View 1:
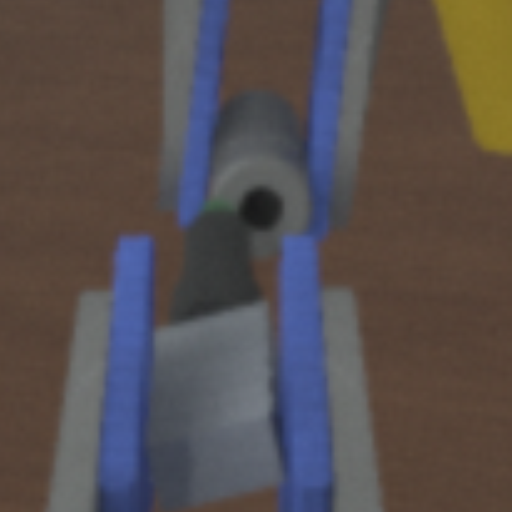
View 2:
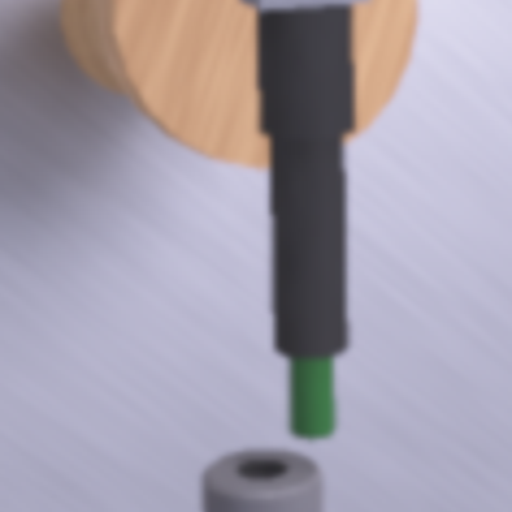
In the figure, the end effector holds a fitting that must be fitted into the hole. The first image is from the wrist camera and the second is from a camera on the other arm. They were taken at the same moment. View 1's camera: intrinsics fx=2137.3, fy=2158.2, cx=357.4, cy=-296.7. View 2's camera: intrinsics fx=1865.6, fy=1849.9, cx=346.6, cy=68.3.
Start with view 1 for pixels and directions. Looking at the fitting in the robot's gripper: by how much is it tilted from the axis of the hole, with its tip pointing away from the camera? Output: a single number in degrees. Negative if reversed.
0
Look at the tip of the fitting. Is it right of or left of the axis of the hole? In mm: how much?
3.9 mm left
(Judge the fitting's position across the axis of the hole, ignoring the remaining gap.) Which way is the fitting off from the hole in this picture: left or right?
left
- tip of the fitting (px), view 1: (217, 218)
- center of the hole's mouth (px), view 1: (261, 208)
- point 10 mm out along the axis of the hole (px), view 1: (263, 242)
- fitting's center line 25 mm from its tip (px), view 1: (216, 311)
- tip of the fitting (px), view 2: (312, 431)
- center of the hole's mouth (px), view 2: (262, 469)
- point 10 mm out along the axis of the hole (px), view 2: (259, 343)
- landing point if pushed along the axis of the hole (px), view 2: (312, 465)
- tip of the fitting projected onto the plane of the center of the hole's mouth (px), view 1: (217, 209)
